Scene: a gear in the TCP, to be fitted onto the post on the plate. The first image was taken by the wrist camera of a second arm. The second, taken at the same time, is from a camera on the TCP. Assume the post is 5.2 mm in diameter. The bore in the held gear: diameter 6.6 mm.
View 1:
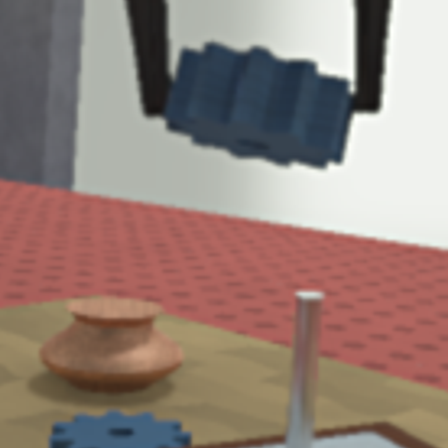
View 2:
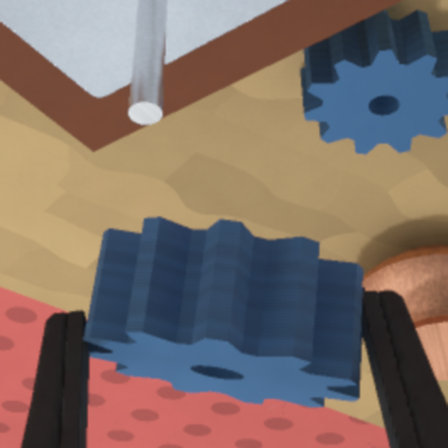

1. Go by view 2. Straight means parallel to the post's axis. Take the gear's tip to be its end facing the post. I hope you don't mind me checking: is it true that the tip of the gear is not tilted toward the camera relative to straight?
No

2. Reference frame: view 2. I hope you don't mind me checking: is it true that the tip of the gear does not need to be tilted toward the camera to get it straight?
Yes

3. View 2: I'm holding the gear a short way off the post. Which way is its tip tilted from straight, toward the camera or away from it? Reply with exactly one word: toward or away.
toward

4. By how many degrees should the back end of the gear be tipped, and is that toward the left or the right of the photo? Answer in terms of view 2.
6.3°, toward the right.

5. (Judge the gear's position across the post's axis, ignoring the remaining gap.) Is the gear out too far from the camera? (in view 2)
No

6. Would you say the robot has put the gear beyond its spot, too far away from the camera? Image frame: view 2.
No

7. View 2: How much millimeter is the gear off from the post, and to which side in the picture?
12 mm to the right

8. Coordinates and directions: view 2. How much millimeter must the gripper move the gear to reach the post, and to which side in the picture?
12 mm to the left

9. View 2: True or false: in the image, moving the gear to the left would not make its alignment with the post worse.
True
